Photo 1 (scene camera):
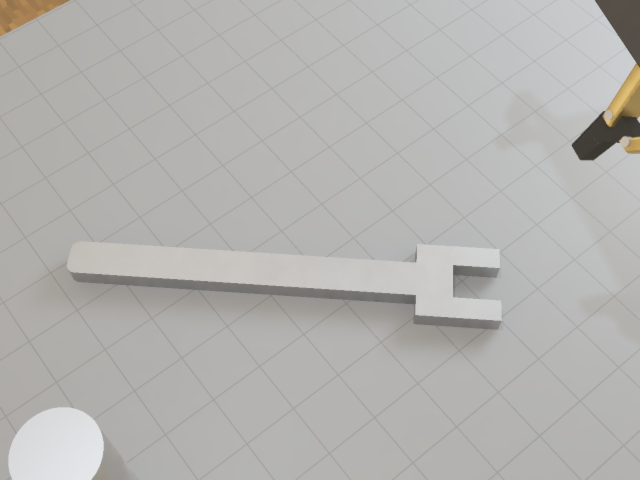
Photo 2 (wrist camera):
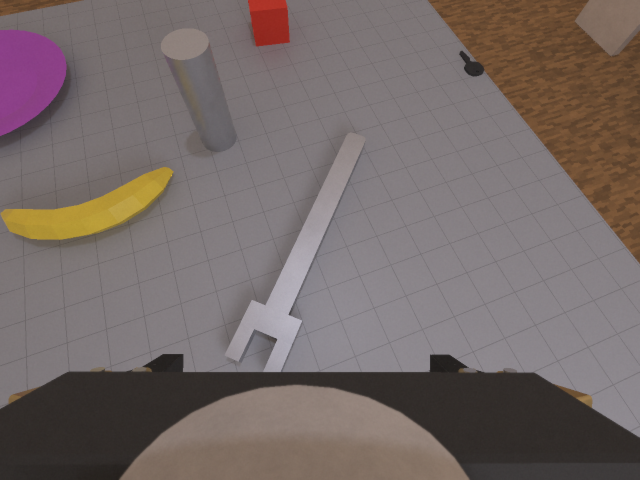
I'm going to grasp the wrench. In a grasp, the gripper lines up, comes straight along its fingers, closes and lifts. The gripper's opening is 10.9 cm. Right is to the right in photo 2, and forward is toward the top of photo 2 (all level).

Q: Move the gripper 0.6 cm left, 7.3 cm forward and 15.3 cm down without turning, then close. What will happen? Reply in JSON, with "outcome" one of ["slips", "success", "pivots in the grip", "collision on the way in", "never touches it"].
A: {"outcome": "pivots in the grip"}
